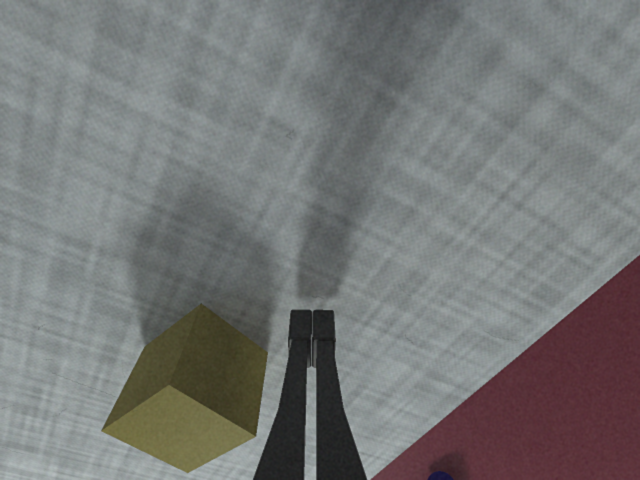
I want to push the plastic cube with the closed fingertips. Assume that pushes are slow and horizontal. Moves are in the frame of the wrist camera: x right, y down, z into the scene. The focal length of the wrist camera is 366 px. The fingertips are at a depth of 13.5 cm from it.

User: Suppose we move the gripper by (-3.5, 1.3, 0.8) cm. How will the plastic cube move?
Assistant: It slides along with almost no turn.
